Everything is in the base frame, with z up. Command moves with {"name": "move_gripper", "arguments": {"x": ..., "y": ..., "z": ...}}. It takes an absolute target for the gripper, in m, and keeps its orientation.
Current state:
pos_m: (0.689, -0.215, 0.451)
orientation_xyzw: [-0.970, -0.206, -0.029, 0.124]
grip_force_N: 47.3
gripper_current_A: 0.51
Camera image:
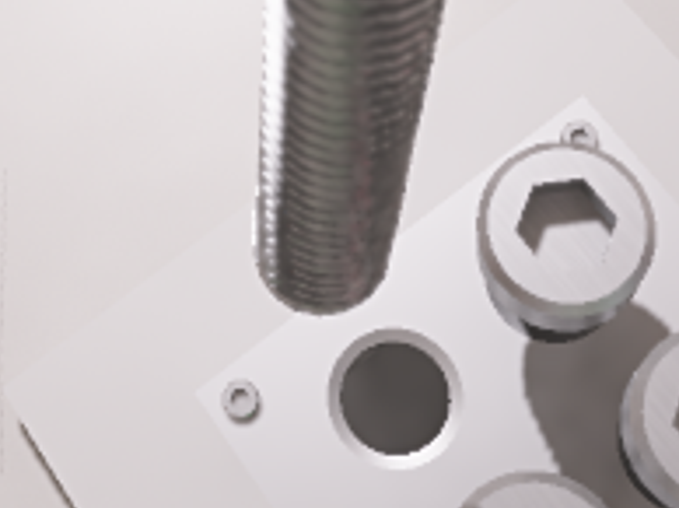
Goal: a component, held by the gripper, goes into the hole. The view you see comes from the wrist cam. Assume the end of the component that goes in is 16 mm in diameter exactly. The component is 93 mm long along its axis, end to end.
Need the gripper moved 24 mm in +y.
{"name": "move_gripper", "arguments": {"x": 0.689, "y": -0.191, "z": 0.451}}
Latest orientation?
[-0.970, -0.206, -0.029, 0.124]
